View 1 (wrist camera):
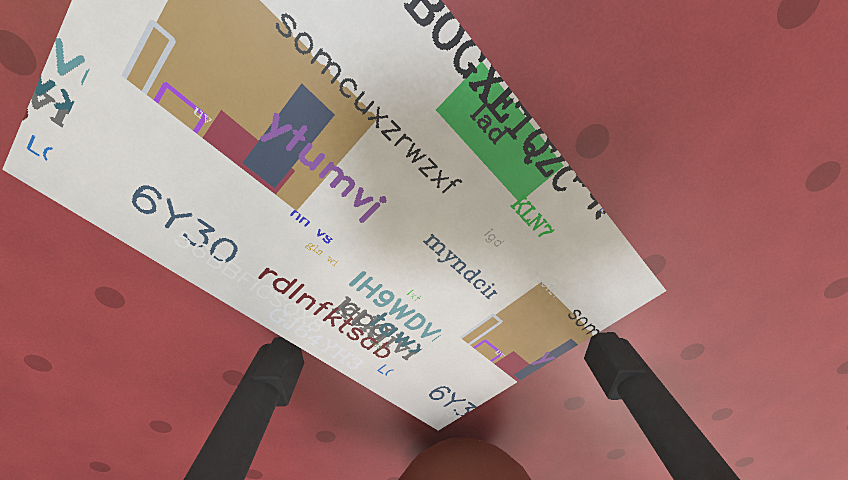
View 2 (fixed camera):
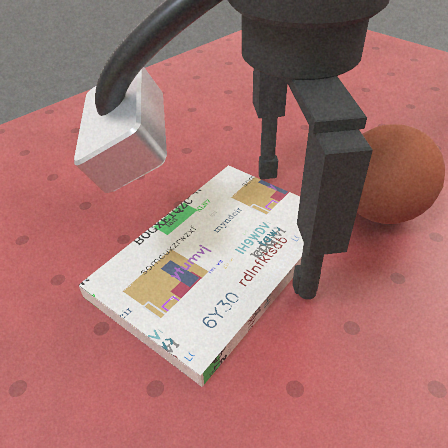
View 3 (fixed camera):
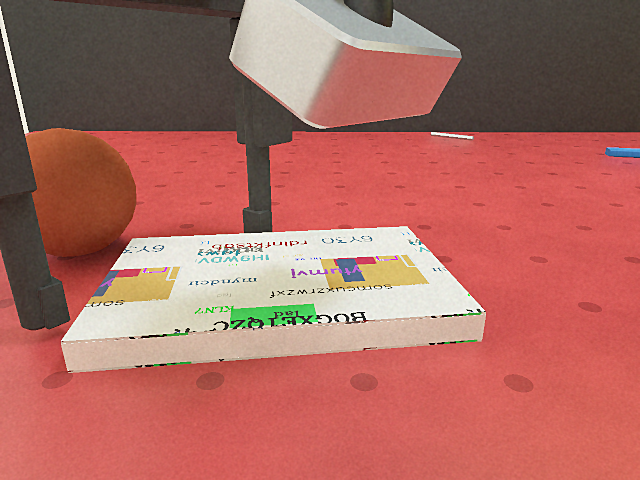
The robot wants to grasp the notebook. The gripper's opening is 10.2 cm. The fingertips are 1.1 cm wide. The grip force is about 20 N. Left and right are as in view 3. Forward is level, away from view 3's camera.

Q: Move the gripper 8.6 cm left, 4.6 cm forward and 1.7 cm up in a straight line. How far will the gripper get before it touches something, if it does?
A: All the way
